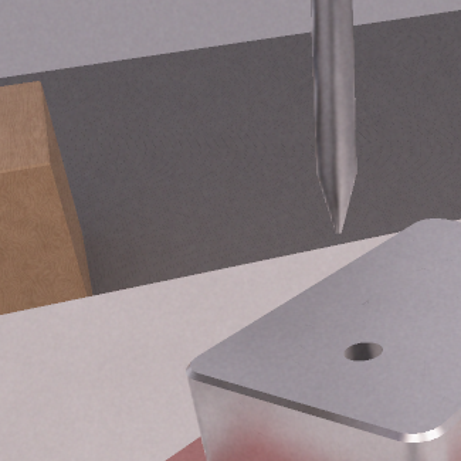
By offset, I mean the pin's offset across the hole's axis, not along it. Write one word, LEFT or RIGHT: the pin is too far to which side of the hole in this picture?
LEFT
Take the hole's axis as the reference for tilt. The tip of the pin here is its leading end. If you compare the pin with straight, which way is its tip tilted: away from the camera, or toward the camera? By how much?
Toward the camera, 12 degrees
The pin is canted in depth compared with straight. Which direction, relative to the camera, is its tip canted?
Toward the camera
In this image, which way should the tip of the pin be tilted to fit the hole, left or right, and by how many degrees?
Right, 6 degrees
